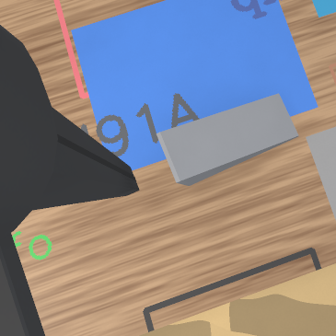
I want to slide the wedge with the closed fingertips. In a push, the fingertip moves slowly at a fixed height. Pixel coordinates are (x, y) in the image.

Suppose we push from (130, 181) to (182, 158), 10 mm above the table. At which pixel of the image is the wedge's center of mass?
(217, 143)

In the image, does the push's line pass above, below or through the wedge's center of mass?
Through it

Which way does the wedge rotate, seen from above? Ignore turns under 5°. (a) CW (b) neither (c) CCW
b
